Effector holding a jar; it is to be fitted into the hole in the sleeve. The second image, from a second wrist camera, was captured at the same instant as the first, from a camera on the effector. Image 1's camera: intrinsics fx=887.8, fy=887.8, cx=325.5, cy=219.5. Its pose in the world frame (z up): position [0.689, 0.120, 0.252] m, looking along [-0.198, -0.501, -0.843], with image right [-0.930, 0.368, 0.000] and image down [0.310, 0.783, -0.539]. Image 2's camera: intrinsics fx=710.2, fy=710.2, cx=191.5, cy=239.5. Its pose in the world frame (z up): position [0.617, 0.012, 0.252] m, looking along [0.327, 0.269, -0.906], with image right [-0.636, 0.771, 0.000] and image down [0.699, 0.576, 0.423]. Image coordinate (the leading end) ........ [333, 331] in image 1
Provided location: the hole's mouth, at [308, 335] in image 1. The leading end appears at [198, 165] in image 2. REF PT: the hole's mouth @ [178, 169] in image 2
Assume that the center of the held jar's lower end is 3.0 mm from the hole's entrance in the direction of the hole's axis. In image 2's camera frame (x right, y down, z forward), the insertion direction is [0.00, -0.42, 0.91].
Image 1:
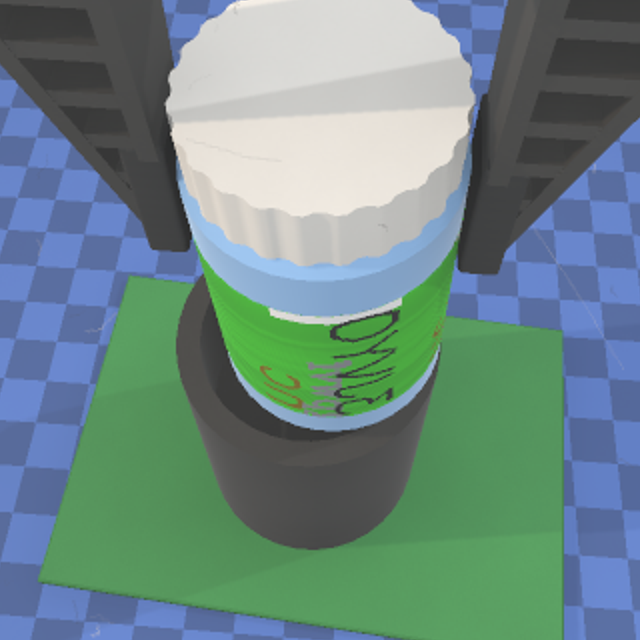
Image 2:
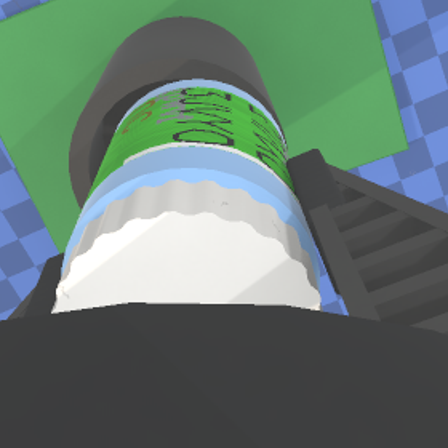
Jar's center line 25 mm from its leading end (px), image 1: [330, 270]
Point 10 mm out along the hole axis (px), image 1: [307, 313]
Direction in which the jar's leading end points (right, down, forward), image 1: [0.03, 0.54, 0.84]
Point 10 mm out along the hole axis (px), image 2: [178, 183]
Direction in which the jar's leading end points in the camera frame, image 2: [0.03, -0.44, 0.90]
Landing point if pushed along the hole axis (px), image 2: [198, 161]
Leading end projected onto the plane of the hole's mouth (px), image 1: [333, 337]
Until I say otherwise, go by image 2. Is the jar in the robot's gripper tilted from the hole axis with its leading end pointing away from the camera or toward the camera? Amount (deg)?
1° toward
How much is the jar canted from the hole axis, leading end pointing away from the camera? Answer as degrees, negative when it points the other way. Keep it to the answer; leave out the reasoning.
-1
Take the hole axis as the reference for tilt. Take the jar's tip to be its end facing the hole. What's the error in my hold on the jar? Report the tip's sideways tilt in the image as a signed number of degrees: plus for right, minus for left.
2°
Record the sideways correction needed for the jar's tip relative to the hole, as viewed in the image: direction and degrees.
Left, 2°
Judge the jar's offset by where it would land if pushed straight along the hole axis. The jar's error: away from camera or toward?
Toward the camera.
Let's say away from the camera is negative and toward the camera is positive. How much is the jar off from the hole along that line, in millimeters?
+2.1 mm
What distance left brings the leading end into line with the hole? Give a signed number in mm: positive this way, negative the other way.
4.7
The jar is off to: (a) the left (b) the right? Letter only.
b
